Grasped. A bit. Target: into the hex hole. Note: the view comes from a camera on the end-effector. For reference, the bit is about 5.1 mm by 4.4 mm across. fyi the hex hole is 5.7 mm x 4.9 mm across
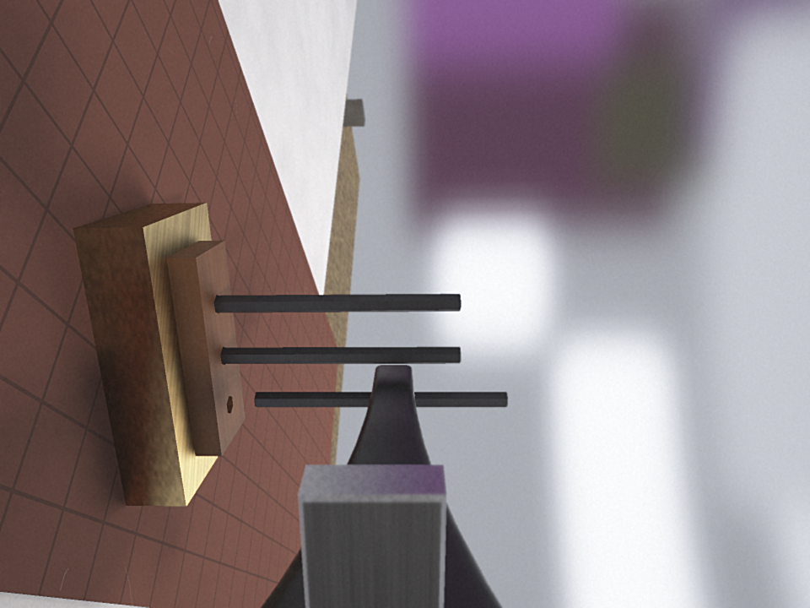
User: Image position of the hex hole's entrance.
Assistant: (229, 404)
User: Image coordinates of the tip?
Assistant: (256, 399)
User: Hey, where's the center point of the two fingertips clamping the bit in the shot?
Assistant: (394, 393)
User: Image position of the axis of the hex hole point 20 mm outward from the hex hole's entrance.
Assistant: (298, 404)
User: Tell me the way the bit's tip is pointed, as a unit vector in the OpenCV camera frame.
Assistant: [-1.00, 0.00, 0.00]
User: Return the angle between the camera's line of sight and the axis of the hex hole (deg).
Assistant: 71°
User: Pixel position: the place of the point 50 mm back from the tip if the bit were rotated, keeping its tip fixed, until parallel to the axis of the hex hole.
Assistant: (428, 399)
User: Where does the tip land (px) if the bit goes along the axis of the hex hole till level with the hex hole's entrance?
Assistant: (230, 399)
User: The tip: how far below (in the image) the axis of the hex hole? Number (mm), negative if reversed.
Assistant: -1
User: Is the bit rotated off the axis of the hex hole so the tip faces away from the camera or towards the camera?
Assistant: Towards
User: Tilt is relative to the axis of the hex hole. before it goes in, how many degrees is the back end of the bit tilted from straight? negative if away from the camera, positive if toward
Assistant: -3°
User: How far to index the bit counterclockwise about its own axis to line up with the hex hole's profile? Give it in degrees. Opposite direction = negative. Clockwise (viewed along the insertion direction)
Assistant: -2
